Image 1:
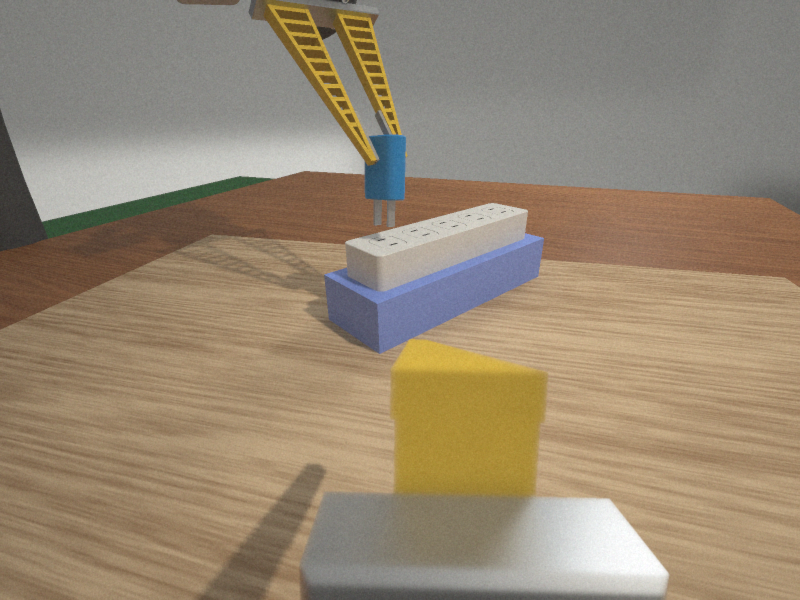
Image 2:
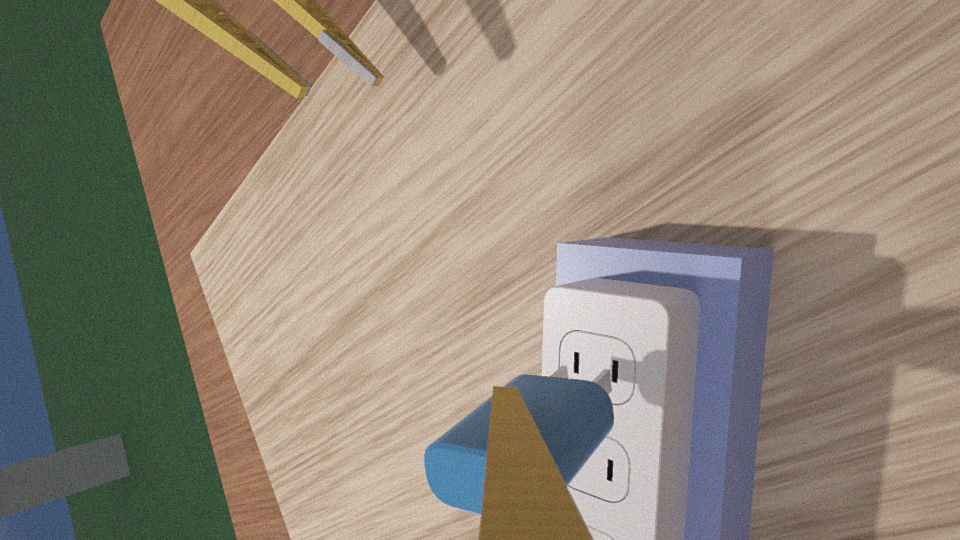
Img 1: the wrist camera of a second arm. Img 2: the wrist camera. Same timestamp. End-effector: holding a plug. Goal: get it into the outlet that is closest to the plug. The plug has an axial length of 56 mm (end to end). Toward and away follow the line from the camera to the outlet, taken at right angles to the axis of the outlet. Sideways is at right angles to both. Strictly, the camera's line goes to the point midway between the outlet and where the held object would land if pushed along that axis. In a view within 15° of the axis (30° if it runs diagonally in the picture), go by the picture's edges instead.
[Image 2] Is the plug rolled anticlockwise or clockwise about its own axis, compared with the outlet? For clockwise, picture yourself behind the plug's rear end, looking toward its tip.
Anticlockwise

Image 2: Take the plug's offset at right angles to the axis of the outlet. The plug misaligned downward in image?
Yes

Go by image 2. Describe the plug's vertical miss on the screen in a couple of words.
Too far down

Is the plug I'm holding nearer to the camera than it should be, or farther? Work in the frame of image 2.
It's nearer than it should be.

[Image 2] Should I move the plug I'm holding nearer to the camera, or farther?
I should move it farther.

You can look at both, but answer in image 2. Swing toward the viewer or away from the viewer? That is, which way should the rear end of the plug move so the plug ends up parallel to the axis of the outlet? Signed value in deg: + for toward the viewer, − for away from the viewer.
-1

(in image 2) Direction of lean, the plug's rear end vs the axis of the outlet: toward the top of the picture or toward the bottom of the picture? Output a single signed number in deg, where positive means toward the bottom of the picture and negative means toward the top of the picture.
10

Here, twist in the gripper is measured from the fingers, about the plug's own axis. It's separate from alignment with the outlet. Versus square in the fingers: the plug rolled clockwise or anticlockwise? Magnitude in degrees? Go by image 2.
Anticlockwise, 6°
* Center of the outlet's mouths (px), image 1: [387, 241]
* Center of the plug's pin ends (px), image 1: [384, 225]
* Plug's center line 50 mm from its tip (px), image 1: [384, 146]
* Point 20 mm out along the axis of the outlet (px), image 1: [386, 212]
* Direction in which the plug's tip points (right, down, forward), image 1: [-0.02, 0.96, 0.29]
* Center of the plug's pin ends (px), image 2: [587, 377]
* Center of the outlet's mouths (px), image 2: [595, 367]
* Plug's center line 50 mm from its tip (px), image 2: [493, 469]
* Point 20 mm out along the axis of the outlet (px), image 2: [559, 383]
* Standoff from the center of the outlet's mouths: 10.4 mm
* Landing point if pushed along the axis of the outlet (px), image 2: [604, 368]
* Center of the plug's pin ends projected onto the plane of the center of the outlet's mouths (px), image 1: [384, 240]
